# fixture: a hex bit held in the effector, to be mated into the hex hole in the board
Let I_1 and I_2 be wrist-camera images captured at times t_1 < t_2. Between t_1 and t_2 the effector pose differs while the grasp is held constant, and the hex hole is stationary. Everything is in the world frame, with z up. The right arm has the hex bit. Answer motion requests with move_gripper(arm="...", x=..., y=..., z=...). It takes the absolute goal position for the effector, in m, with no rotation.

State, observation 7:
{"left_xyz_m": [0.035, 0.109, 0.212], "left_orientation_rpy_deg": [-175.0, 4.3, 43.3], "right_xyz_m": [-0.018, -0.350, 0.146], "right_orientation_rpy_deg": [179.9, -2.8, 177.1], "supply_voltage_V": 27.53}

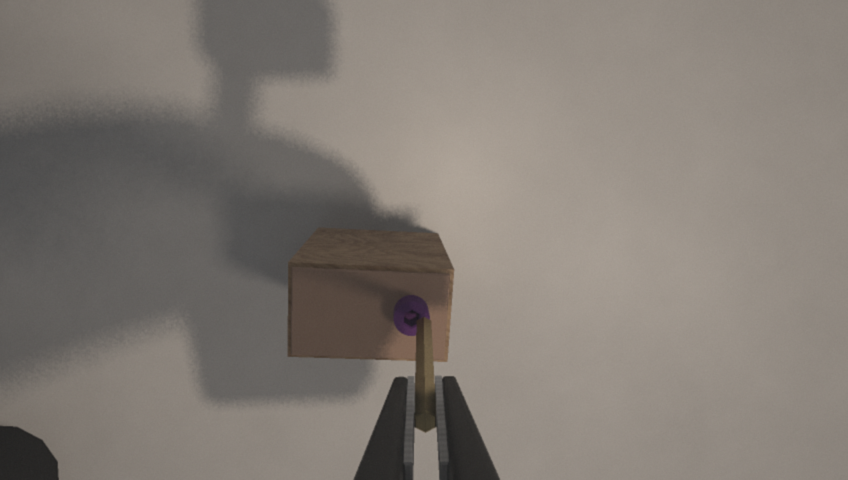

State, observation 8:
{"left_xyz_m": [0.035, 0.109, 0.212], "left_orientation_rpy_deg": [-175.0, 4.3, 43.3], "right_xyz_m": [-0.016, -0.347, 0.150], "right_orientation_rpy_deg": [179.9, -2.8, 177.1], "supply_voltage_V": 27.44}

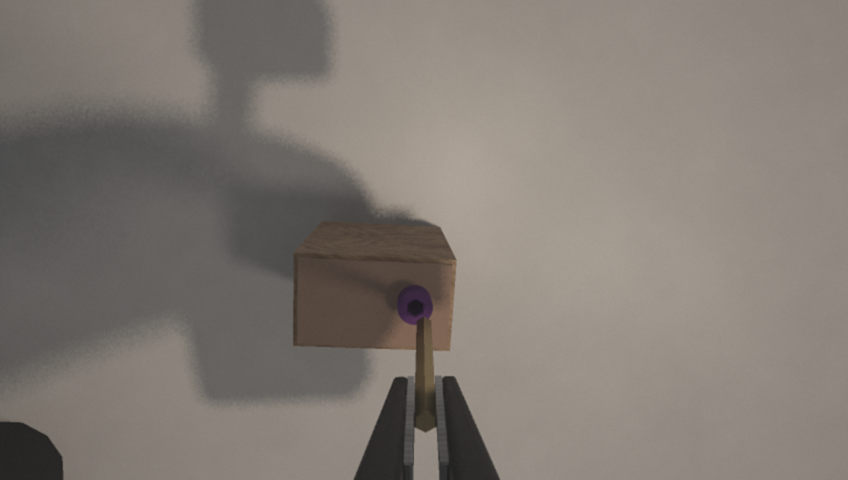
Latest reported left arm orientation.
[-175.0, 4.3, 43.3]
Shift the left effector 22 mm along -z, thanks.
move_gripper(arm="left", x=0.035, y=0.109, z=0.190)
